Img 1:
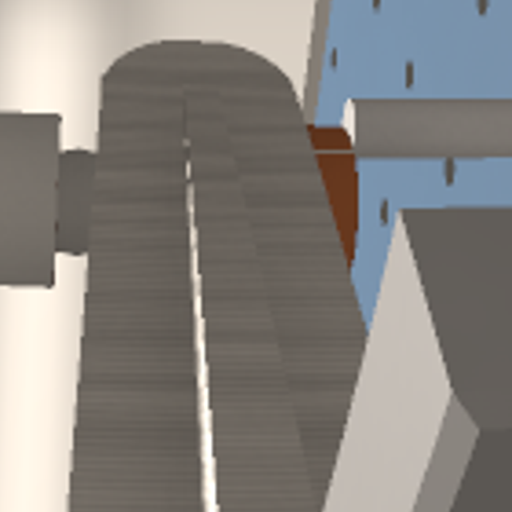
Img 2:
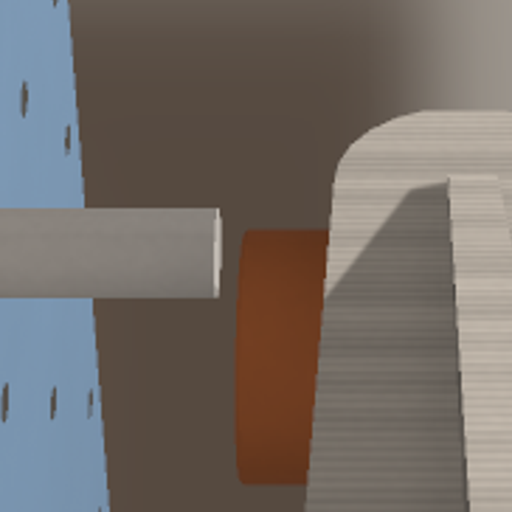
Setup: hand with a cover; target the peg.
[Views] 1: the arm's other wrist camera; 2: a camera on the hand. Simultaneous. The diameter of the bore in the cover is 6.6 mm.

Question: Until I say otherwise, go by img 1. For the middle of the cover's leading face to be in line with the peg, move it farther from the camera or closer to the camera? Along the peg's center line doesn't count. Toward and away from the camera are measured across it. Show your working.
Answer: Img 1: leading end at (341, 207), peg at (348, 128)
Img 2: leading end at (242, 354), peg at (217, 252)
Let g be the gap along the axis, d the offset away from img 1's camera, and s the offset downward in img 1
s ≈ 7.7 mm
In img 1 it looks 0.5 mm out along the axis: 0.98 g + 0.21 d - 0.01 s = 0.5
In img 2 it looks 6.3 mm across the axis (down is positive): -0.96 d - 0.27 s = 6.3
Solving: g = 2.5 mm, d = -8.7 mm
So: farther
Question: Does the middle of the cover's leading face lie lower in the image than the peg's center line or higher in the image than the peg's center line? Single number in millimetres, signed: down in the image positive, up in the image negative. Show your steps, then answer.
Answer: Leading end at (341, 207), peg at (348, 128)
Gap along the axis ≈ 2.4 mm
Pushed straight on, it lands at (366, 207)
Its miss has a component of 78.9 px down in the image
Scale that way ≈ 10.25 px/mm
Offset = 78.9 / 10.25 = 7.7 mm
So: 7.7
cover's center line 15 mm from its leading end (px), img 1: (179, 205)
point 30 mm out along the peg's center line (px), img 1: (47, 120)
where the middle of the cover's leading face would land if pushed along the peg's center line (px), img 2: (204, 354)
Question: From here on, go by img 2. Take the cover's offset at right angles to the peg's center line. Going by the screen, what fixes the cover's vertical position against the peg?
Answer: Bring it higher
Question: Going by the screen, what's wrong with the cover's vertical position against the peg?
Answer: It's low
